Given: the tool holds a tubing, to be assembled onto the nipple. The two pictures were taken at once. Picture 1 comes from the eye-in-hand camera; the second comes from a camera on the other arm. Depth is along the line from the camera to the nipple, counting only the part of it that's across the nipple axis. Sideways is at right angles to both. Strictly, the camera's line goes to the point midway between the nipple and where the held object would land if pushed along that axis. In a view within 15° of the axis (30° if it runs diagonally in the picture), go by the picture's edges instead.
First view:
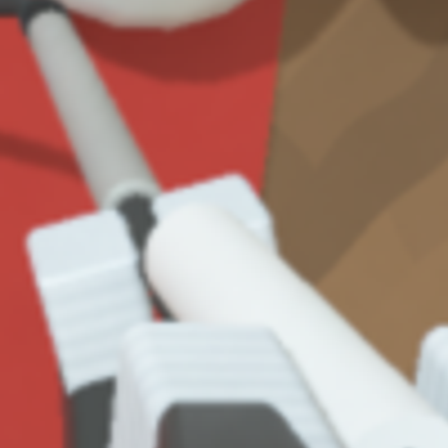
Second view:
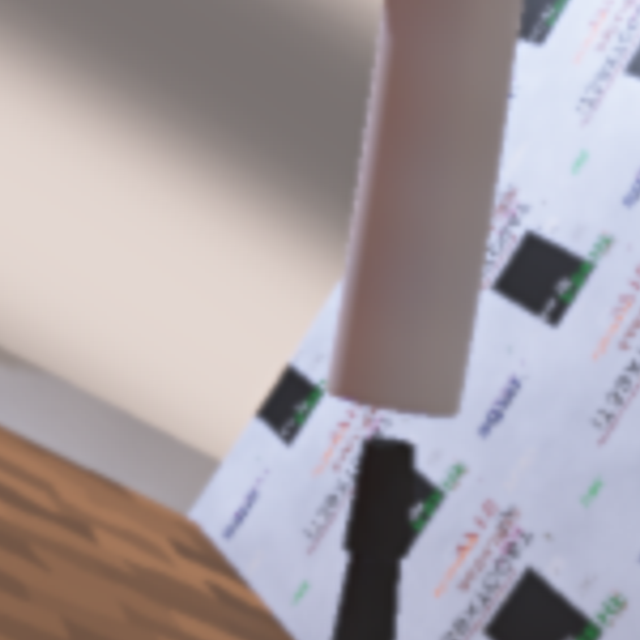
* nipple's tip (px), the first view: [187, 323]
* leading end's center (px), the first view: [197, 255]
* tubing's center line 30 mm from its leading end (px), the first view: [319, 394]
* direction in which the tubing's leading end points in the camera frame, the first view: [-0.11, -0.23, 0.97]
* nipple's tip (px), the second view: [389, 442]
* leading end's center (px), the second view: [391, 404]
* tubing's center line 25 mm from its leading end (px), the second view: [451, 16]
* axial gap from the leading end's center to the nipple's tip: 1.2 mm
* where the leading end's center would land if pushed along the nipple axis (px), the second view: [389, 423]
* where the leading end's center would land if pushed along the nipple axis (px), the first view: [194, 249]

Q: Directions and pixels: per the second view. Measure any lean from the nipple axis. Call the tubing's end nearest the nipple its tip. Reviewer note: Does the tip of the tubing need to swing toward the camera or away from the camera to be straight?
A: The tip needs to swing 3° away from the camera.

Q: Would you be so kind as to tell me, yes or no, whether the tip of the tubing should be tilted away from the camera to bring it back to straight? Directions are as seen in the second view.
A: Yes

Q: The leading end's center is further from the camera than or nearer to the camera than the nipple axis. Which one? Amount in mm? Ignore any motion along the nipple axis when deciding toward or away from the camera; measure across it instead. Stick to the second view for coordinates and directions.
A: further, 6.4 mm

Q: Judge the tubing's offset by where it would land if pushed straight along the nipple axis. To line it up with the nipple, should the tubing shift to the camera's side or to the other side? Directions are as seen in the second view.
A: the camera's side

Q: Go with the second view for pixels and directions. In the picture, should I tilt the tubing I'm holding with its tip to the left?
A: No

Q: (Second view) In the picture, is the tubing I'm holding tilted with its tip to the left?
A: Yes

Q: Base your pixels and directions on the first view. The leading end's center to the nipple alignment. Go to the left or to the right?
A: left

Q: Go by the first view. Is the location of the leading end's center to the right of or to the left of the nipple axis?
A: right
